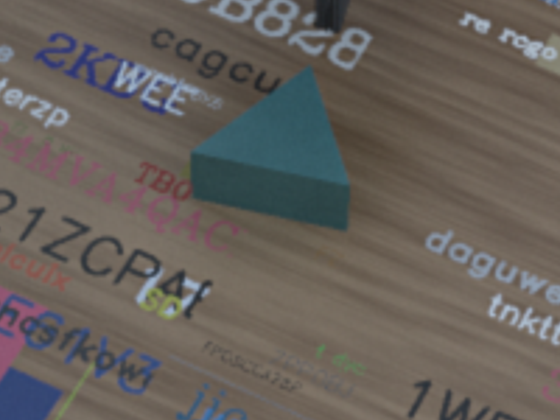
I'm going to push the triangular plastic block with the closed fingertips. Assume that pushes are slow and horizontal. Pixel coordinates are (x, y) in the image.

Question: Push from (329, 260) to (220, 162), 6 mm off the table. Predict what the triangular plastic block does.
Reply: It slides, and turns clockwise by about 20° (seen from above).
